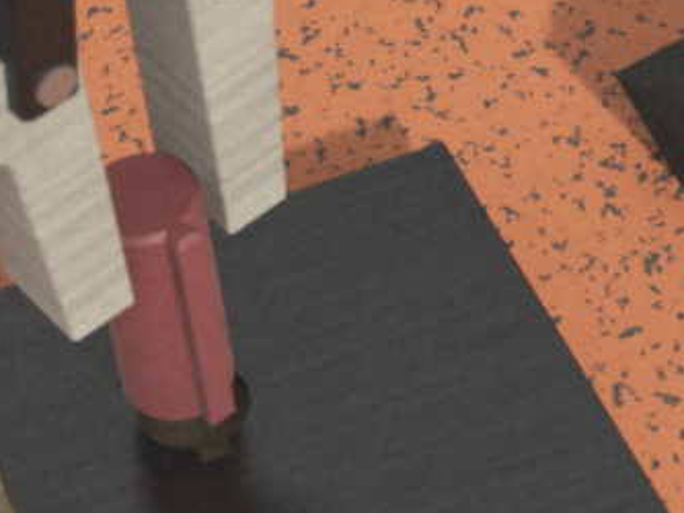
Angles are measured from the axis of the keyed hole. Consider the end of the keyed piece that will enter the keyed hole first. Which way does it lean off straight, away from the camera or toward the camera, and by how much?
Away from the camera, 5.1°
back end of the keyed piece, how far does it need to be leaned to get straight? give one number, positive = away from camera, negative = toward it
+5.1°
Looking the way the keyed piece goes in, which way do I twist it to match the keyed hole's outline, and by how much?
Clockwise, 18.2°
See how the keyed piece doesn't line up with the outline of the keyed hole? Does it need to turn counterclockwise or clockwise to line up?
clockwise
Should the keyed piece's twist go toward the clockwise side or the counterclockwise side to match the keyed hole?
clockwise
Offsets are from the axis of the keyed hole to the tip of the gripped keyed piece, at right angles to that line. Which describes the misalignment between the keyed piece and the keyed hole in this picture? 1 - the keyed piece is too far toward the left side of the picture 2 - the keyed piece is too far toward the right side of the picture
1
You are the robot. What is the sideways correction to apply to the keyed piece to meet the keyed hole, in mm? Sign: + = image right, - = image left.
+1 mm
